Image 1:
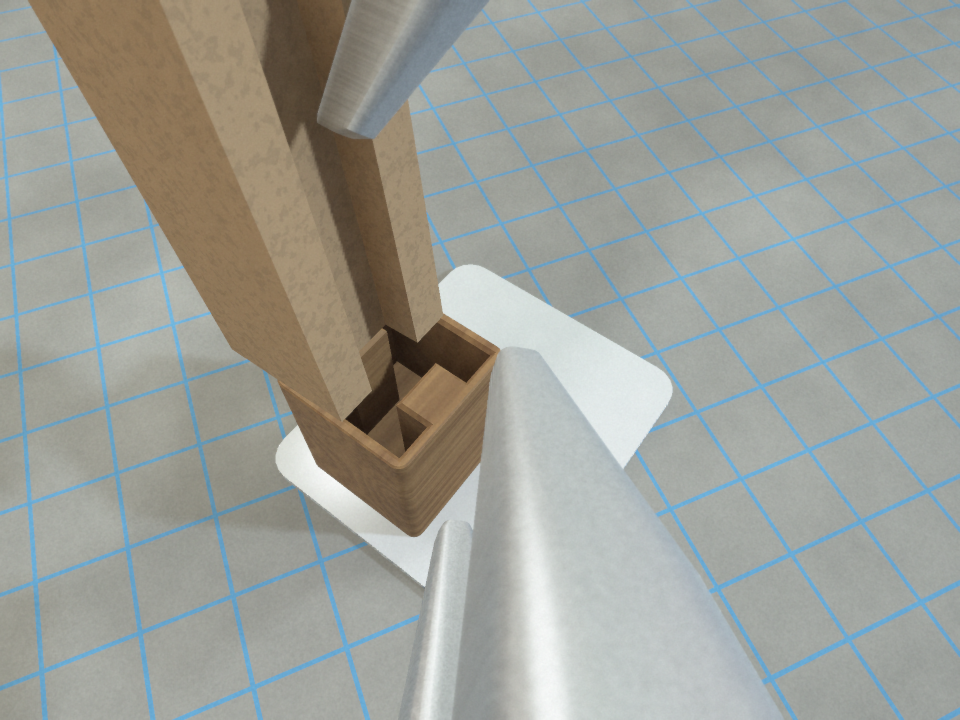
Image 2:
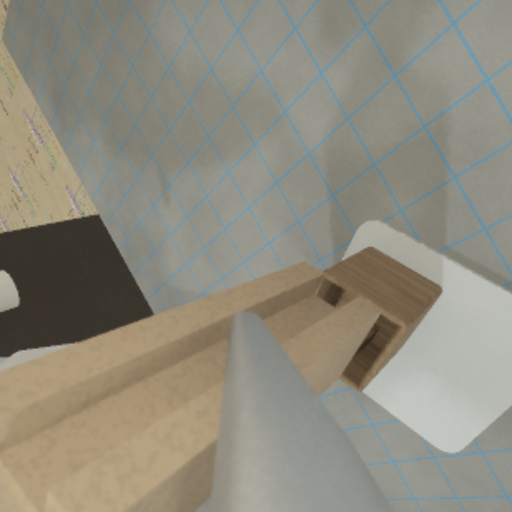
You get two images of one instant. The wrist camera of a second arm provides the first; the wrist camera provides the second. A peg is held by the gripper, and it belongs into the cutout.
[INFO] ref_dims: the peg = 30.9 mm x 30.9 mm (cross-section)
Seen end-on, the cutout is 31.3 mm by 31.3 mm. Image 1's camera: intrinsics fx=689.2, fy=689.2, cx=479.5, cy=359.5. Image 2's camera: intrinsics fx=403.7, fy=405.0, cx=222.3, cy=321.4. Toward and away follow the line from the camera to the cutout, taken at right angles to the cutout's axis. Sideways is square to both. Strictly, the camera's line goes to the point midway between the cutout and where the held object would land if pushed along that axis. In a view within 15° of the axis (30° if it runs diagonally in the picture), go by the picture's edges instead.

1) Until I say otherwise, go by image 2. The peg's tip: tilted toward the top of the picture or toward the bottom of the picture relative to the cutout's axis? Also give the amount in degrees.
Down, 1°

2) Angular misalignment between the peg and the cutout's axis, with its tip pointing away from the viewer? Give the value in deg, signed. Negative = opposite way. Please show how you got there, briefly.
If it were straight, the peg would be seen about 36° from end-on
It's seen about 31° from end-on
Its rear end leans 36 - 31 = 5° toward the viewer, so its tip points away from the viewer
So: 5

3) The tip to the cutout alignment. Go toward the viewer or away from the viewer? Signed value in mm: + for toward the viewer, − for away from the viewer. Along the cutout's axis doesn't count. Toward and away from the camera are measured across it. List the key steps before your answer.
Image 2: tip at (323, 320), cutout at (340, 333)
Image 1: tip at (339, 334), cutout at (390, 365)
Let g be the gap along the axis, d the offset away from image 2's camera, and s the offset downward in image 2
s ≈ -7.8 mm
In image 2 it looks 1.5 mm out along the axis: 0.57 g + 0.82 d + 0.03 s = 1.5
In image 1 it looks 8.1 mm out along the axis: 0.54 g - 0.79 d + 0.3 s = 8.1
Solving: g = 11.1 mm, d = -5.6 mm
So: -5.6
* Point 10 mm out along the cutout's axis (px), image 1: (385, 339)
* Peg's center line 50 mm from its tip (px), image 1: (262, 126)
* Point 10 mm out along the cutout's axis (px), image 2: (328, 343)
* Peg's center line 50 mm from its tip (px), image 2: (239, 372)
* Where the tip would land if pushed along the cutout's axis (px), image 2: (337, 309)
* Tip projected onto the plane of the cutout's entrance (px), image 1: (347, 363)

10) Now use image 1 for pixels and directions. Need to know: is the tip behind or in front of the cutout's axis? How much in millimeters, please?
Behind, 3.0 mm

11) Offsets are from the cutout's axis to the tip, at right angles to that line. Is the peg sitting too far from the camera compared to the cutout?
Yes

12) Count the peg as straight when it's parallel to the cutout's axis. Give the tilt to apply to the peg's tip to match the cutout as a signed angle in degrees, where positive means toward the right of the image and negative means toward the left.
-3°

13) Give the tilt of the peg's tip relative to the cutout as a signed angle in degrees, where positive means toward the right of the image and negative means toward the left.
+3°
